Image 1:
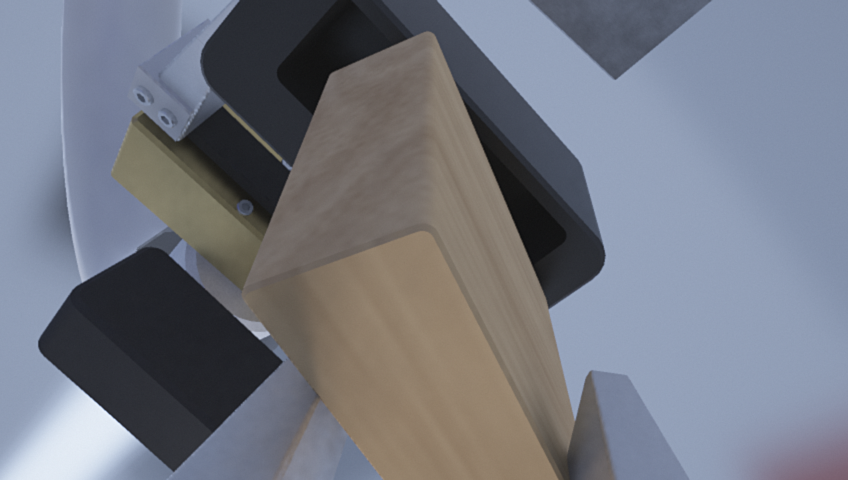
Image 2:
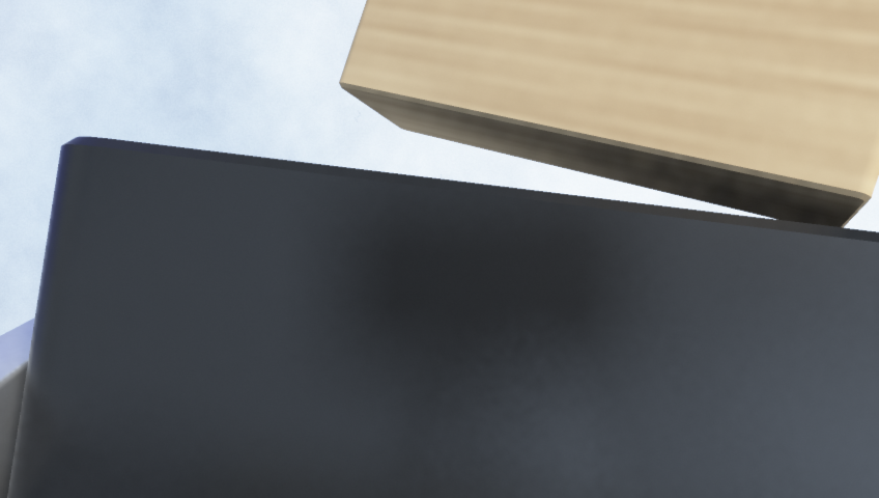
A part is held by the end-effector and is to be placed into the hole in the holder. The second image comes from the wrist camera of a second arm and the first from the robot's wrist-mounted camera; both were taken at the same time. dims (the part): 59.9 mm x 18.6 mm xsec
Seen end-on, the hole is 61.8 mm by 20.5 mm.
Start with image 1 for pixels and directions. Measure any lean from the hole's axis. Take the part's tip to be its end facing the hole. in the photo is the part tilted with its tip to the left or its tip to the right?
left
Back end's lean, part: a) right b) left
a
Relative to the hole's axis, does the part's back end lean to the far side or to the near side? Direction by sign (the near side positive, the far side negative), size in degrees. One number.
-5.7
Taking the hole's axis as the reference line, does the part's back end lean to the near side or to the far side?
far side
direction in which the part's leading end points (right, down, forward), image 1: [0.01, -0.56, 0.83]
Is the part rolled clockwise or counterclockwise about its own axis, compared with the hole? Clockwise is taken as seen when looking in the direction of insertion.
clockwise
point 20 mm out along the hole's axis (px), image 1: (408, 196)
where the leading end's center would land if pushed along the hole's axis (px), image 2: (563, 219)
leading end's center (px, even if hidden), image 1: (449, 201)
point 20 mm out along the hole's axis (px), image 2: (518, 48)
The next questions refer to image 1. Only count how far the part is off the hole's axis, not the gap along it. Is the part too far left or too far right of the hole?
right
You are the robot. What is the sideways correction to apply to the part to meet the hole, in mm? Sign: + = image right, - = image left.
-7.0 mm
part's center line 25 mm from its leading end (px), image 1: (453, 287)
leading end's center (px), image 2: (571, 155)
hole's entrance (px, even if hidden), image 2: (497, 210)
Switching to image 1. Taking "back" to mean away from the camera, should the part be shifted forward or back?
forward
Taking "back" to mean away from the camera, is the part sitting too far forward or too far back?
too far back
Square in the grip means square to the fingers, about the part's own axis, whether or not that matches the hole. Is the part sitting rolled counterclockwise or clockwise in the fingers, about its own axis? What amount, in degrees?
26.6 degrees counterclockwise
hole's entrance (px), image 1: (425, 157)
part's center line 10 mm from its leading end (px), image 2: (597, 76)
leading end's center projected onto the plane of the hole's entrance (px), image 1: (454, 186)
